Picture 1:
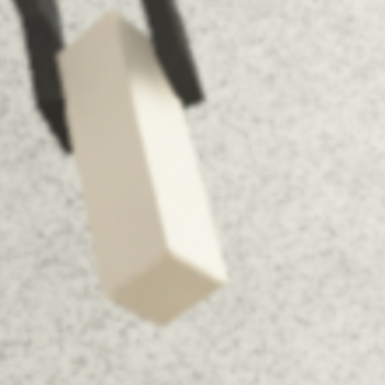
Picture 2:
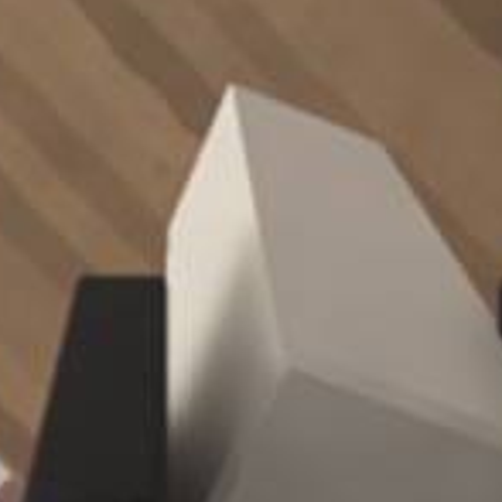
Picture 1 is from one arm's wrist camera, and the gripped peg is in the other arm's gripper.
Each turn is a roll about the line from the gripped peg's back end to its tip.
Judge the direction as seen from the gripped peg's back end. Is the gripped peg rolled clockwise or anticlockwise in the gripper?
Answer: clockwise
